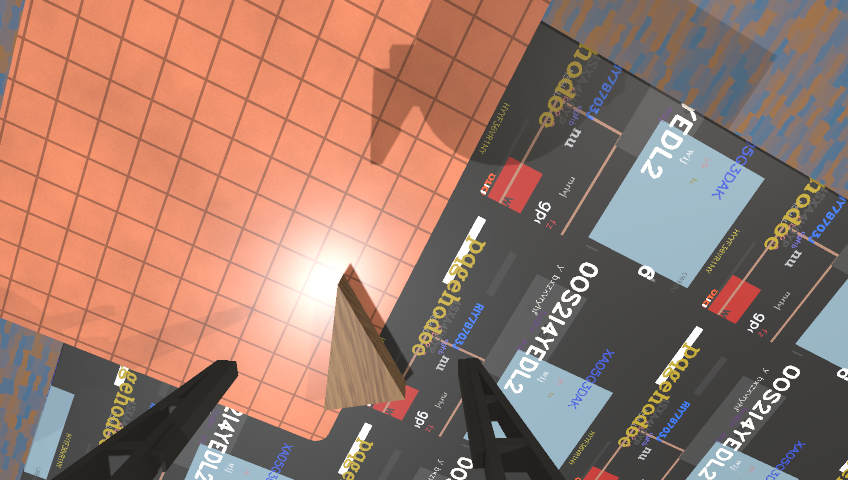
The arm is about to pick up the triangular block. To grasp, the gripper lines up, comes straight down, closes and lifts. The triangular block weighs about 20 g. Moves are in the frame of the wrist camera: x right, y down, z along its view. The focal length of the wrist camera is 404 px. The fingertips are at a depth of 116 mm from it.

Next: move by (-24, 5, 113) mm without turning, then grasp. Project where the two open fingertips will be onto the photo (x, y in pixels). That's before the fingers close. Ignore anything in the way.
(288, 313) and (399, 312)

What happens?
It's held firmly, and lifts cleanly.
